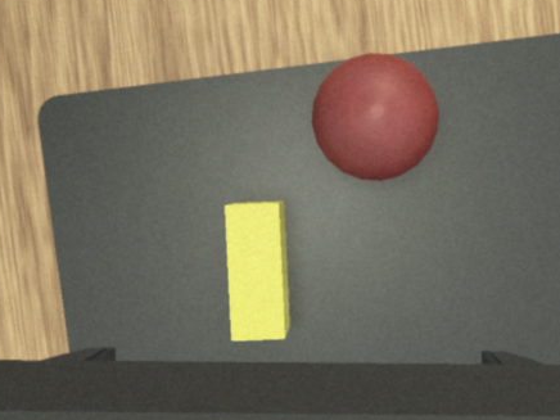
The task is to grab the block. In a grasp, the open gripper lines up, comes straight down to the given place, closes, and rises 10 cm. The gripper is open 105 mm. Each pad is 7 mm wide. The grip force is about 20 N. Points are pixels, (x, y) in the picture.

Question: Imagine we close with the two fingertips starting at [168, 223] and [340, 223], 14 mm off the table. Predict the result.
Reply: It's held firmly, and lifts cleanly.
